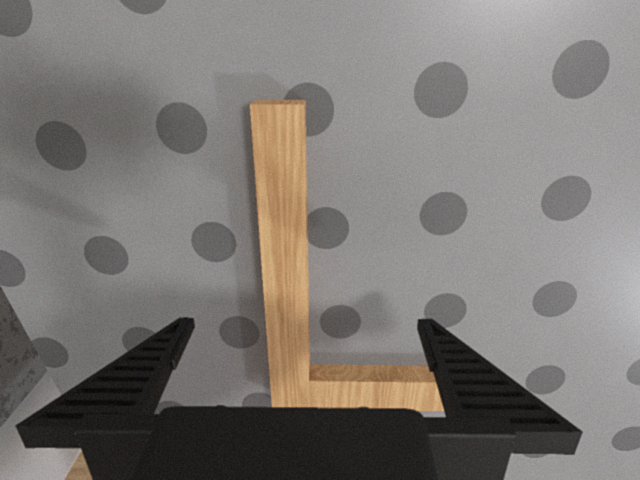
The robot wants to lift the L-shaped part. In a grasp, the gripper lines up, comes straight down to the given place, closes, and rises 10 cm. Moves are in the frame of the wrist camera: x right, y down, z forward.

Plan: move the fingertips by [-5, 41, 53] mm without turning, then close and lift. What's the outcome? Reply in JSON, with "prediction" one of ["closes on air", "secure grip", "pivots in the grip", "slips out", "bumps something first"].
{"prediction": "bumps something first"}
